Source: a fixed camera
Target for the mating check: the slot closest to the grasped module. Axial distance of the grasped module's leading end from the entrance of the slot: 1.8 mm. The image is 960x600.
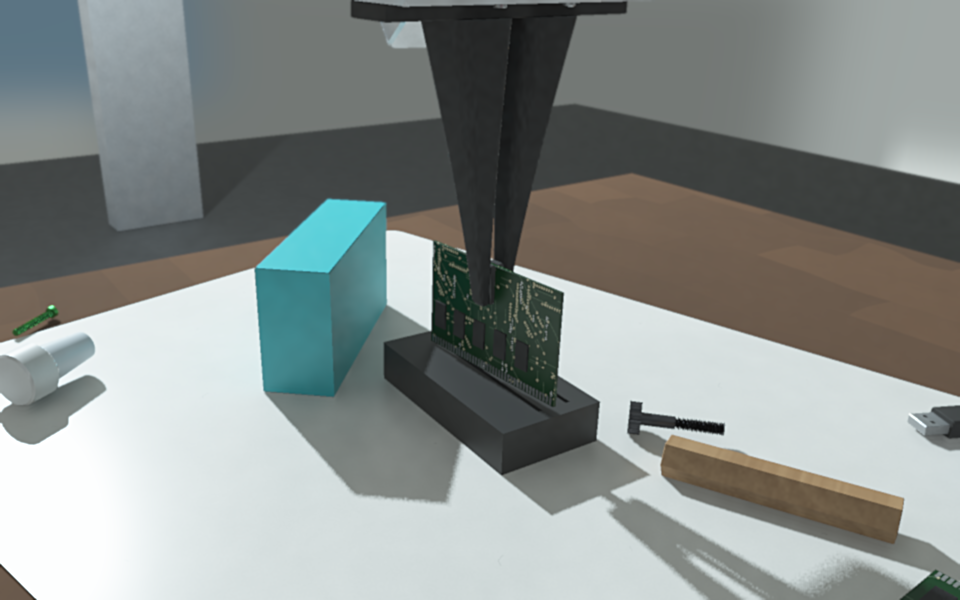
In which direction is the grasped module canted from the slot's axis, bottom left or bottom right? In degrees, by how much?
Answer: 0°
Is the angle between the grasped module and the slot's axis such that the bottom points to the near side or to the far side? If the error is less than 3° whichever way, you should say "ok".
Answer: ok
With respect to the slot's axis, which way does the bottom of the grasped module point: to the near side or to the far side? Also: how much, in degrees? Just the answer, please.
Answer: 1° to the near side
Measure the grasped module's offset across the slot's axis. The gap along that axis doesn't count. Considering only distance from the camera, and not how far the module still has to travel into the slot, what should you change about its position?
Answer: Move it farther from the camera
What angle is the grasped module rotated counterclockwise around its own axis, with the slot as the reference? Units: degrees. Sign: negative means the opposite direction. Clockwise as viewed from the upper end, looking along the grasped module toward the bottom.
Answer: 5
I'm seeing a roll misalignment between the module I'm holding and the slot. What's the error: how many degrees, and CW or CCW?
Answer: 5° CCW
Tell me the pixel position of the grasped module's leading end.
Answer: (488, 371)
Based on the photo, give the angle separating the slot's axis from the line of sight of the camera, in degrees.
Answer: 63
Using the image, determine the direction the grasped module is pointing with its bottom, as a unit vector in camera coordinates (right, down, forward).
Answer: [-0.04, 0.94, 0.35]
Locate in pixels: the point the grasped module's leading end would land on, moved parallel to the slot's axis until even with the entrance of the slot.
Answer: (488, 374)
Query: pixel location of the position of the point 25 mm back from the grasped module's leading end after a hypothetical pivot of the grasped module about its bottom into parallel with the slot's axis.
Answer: (490, 319)
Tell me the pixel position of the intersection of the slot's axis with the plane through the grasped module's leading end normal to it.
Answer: (482, 367)
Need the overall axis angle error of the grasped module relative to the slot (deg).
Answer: 2
